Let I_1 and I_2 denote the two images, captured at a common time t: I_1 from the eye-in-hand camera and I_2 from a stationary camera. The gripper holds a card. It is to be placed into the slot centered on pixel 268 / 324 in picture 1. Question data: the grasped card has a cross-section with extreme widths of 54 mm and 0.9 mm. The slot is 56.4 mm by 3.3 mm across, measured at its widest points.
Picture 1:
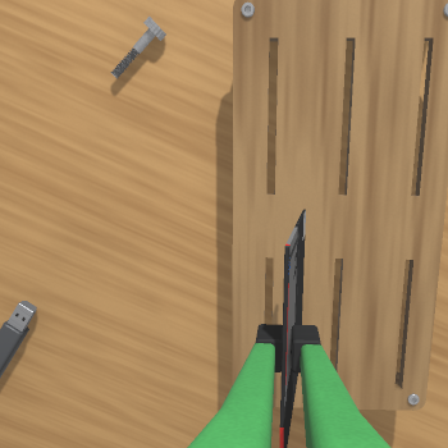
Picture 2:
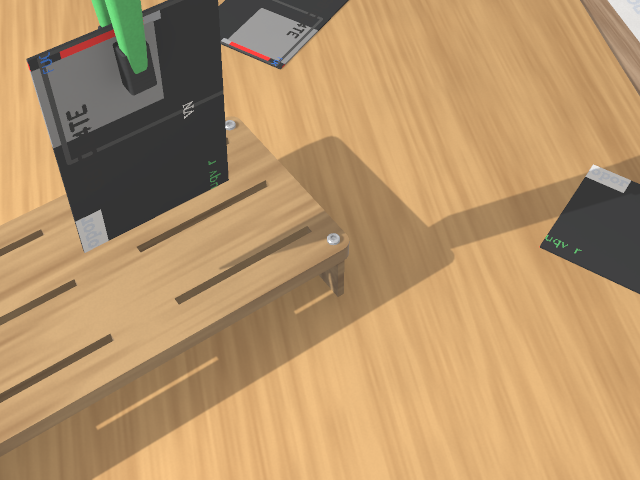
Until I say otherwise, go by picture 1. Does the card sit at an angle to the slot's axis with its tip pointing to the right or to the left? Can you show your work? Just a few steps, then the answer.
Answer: Tip at (302,286)
50 mm back along its center line: (293,324)
If it were straight, that would be at (311,324)
The difference has a component of 17.6 px to the left
At about 3.63 px/mm, that's 17.6 / 3.63 = 4.8 mm
Its rear end leans asin(4.8 / 50) = 6° that way, so its tip points to the right
Answer: right
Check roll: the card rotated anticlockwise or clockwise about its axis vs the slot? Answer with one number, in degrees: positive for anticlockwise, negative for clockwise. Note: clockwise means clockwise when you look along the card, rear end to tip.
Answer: 0
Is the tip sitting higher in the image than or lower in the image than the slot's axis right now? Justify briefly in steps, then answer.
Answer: Tip at (302,286), slot at (268,324)
Gap along the axis ≈ 32.4 mm
Pushed straight in, it lands at (298,269)
Its miss has a component of 55.0 px toward the top of the picture
Scale that way ≈ 2.35 px/mm
Offset = 55.0 / 2.35 = 23.4 mm
Answer: higher
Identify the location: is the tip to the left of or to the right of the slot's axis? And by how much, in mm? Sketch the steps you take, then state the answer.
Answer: Tip at (302,286), slot at (268,324)
Gap along the axis ≈ 32.4 mm
Pushed straight in, it lands at (298,269)
Its miss has a component of 28.7 px to the right
Scale that way ≈ 2.42 px/mm
Offset = 28.7 / 2.42 = 11.9 mm
Answer: right, 11.9 mm
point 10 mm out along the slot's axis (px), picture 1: (268,330)
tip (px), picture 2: (158,215)
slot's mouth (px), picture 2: (245,264)
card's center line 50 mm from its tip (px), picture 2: (141,113)
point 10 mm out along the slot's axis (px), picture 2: (242,246)
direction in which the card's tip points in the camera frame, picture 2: [-0.04, 0.56, 0.83]
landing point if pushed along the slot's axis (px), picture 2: (172,273)
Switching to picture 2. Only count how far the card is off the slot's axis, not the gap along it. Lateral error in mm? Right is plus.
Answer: -26.1 mm
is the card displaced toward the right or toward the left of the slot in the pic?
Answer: toward the left
